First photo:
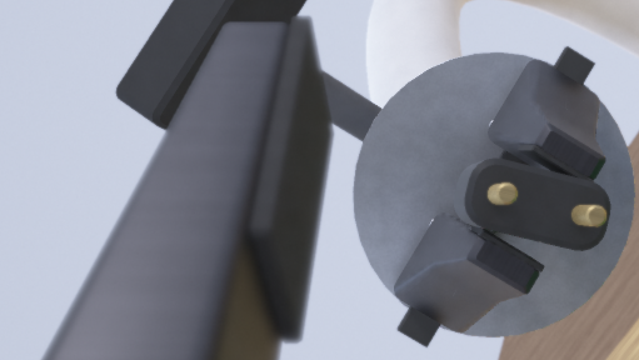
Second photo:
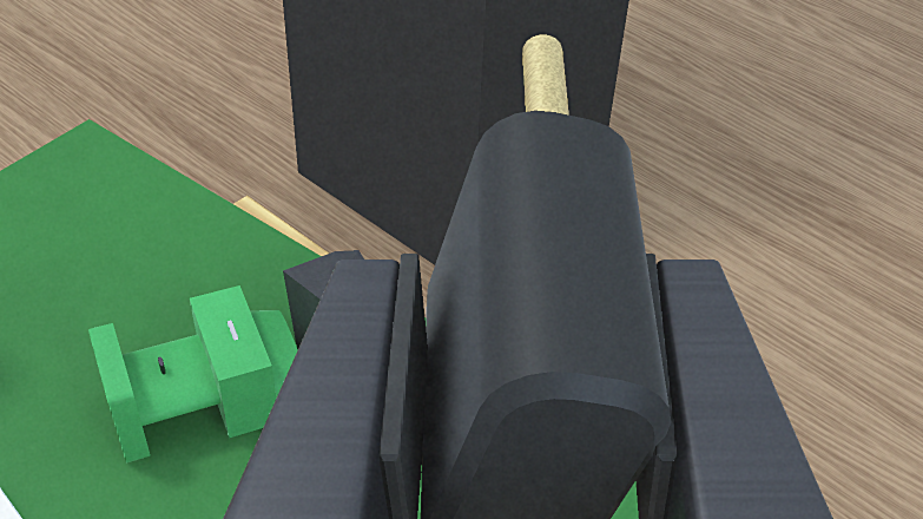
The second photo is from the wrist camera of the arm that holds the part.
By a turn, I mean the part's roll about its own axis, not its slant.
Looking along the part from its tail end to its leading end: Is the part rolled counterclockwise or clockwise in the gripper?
Clockwise
